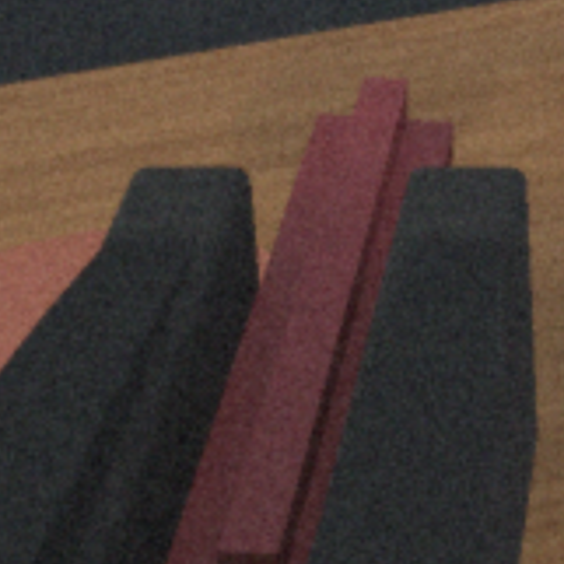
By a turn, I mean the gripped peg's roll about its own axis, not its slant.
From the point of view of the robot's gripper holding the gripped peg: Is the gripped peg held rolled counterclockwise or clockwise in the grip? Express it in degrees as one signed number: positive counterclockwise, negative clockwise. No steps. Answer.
-4

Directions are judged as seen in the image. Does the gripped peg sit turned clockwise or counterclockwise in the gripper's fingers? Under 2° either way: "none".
Clockwise

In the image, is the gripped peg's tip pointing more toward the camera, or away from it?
Away

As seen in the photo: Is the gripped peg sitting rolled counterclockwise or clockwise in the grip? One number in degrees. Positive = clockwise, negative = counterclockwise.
4
